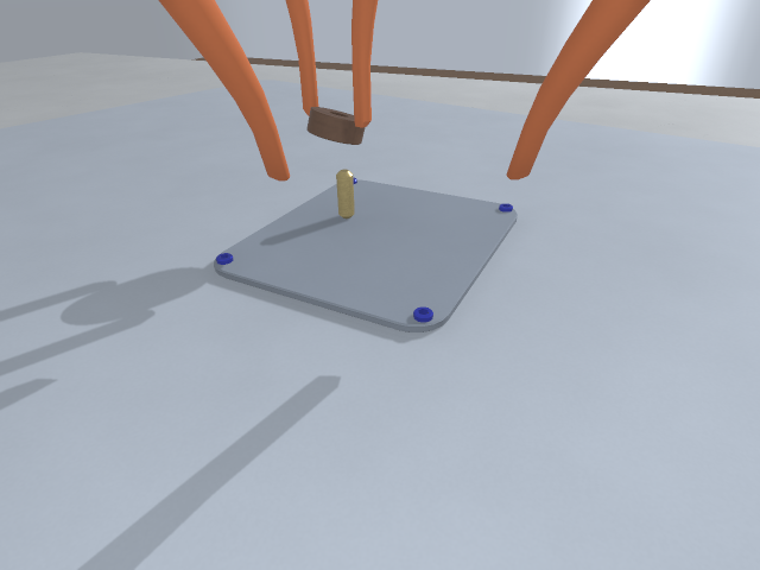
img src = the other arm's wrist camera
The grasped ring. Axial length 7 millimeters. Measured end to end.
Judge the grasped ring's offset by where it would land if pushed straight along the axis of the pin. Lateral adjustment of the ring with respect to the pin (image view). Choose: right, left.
Right

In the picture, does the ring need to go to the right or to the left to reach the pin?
It needs to go to the right.

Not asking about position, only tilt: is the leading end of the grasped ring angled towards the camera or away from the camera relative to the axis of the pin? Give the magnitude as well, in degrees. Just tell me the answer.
Towards, 6°

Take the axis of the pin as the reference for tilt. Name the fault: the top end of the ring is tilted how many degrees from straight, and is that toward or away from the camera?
6 degrees away from the camera

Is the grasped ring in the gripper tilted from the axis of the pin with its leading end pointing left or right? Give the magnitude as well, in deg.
Left, 15°

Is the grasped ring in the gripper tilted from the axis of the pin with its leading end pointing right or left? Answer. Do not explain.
Left

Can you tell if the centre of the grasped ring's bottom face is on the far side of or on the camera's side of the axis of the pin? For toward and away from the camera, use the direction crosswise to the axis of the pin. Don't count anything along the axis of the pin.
Camera's side

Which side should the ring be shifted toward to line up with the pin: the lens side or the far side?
the far side
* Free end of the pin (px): [344, 170]
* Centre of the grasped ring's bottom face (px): [334, 136]
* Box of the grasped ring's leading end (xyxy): [306, 128, 361, 145]
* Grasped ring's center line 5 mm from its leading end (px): [337, 121]
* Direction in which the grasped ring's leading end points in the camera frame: [-0.24, 0.88, 0.41]
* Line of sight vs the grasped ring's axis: 81°
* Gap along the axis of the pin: 12.9 mm
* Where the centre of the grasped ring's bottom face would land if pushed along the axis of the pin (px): [336, 173]
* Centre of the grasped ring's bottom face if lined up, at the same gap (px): [342, 134]
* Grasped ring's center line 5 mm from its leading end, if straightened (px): [333, 121]
